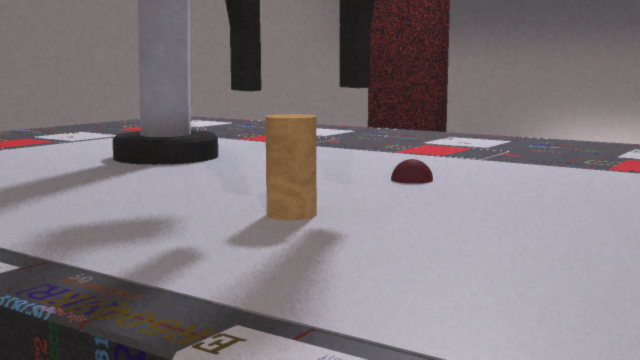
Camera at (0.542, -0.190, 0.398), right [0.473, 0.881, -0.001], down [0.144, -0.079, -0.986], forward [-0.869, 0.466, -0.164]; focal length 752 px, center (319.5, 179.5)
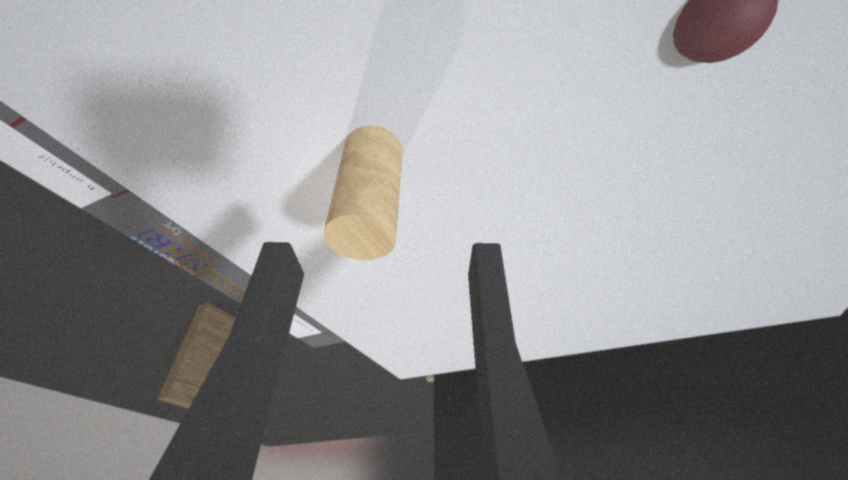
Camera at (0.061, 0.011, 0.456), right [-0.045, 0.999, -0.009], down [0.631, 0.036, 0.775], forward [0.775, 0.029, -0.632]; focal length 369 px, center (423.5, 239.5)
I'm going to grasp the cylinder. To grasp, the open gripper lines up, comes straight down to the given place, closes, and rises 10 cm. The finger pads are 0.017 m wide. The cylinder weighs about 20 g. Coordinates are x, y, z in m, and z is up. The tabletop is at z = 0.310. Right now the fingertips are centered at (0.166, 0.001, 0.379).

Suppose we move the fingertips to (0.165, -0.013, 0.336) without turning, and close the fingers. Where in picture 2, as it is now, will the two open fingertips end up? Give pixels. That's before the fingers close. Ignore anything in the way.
(287, 173) and (430, 173)

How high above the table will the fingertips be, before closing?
0.026 m

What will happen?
It's held firmly, and lifts cleanly.

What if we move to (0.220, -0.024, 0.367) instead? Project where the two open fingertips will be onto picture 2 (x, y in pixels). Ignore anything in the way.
(278, 301) and (402, 302)

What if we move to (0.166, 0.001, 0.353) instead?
(313, 205) and (465, 206)

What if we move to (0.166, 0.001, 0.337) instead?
(320, 178) and (462, 178)

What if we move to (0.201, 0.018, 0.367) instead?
(361, 283) and (496, 284)
